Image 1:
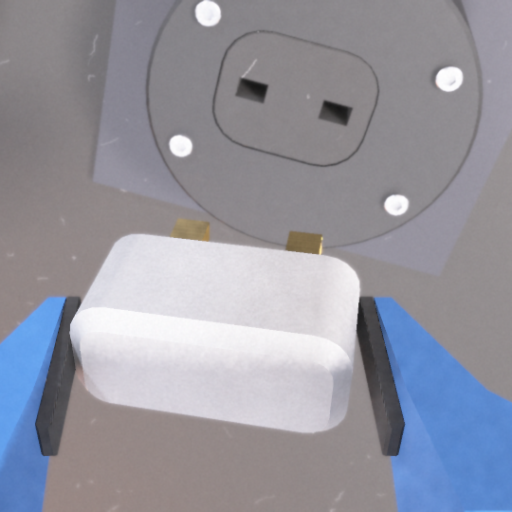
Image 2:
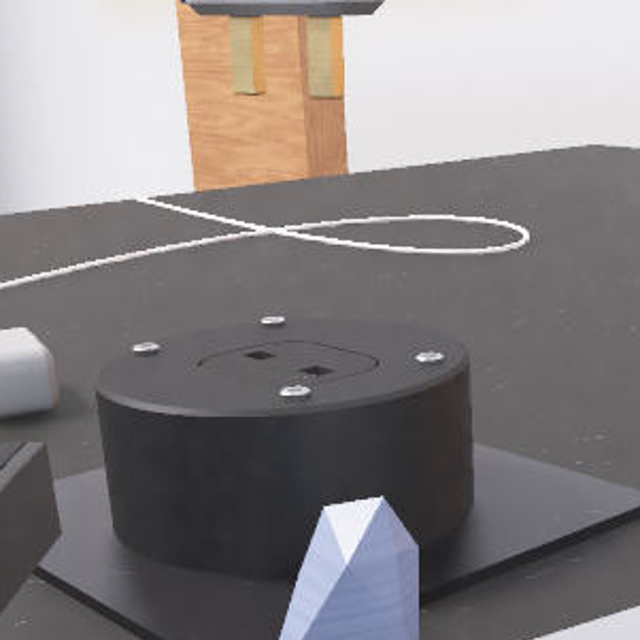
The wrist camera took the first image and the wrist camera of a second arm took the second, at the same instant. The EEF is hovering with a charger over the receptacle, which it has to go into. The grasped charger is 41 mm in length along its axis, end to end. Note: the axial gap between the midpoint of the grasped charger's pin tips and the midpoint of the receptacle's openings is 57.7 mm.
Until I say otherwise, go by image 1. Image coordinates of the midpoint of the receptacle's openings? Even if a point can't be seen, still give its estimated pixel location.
[293, 101]
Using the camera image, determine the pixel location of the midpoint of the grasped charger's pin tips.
[249, 233]
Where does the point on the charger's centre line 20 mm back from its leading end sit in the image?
[230, 296]
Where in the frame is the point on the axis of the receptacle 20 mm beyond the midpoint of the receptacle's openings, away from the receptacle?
[286, 136]
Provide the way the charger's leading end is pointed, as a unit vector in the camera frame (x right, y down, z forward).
[0.20, -0.57, 0.80]
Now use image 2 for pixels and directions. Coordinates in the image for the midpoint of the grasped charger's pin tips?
[287, 96]
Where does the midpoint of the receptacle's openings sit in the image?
[287, 363]
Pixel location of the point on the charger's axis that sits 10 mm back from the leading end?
[285, 46]
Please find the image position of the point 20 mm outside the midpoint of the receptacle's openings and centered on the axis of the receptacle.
[280, 274]
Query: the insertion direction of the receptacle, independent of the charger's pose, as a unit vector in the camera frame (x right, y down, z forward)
[0.05, 0.94, 0.34]
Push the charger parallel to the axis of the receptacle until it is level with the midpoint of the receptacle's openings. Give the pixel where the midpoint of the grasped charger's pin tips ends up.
[307, 362]
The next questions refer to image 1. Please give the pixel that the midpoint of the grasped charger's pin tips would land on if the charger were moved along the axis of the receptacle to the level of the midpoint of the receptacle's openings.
[279, 110]
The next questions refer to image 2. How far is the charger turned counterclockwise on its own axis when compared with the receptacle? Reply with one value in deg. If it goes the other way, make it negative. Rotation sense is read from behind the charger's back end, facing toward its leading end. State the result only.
12
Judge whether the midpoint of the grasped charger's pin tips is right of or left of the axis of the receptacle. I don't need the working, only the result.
right
